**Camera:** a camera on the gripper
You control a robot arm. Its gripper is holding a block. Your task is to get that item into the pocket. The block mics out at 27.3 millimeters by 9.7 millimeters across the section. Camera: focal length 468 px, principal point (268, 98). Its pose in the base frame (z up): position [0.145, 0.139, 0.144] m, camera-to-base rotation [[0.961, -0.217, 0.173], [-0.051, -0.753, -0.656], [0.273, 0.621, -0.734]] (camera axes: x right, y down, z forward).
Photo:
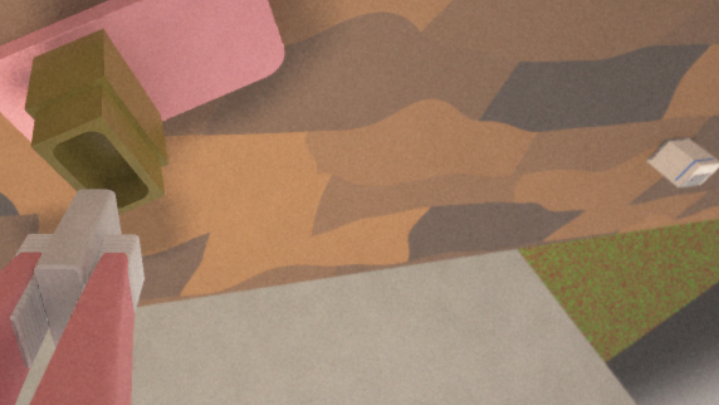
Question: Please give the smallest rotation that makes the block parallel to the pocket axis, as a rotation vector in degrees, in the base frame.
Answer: [15, 14, 0]

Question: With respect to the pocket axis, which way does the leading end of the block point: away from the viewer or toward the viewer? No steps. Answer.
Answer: Away

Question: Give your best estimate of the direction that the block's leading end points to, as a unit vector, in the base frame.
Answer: [0.24, -0.25, -0.94]

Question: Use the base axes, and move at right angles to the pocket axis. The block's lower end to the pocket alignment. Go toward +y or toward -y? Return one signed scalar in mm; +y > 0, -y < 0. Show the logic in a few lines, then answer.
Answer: Move to the right ≈ 0.6 mm, along [0.97, -0.26, 0.00]
Move away from the viewer ≈ -6.4 mm, along [-0.26, -0.97, 0.00]
y: 0.6 × -0.26 + -6.4 × -0.97 = 6.1 mm
Answer: 6.1

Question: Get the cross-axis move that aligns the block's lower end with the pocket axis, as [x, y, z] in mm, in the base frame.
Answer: [2.2, 6.0, 0.0]

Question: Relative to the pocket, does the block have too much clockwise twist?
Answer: Yes.

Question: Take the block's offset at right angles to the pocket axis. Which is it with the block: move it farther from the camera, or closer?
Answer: Move it closer to the camera, 6.4 mm.

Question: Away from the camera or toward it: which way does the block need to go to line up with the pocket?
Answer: toward

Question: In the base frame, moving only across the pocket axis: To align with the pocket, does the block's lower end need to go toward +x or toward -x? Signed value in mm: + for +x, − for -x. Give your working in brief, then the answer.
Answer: Move to the right ≈ 0.6 mm, along [0.97, -0.26, 0.00]
Move away from the viewer ≈ -6.4 mm, along [-0.26, -0.97, 0.00]
x: 0.6 × 0.97 + -6.4 × -0.26 = 2.2 mm
Answer: 2.2

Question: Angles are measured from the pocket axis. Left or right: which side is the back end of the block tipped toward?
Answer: Left

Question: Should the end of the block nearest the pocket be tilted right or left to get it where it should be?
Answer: left
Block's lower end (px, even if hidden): (103, 230)
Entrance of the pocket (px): (104, 173)
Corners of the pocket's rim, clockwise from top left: (46, 148), (97, 126), (153, 194), (109, 212)
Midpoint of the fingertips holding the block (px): (88, 257)

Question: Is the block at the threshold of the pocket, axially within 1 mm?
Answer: No
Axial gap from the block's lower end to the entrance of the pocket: 14.3 mm
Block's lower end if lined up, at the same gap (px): (105, 214)
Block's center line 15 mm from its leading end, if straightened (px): (103, 281)
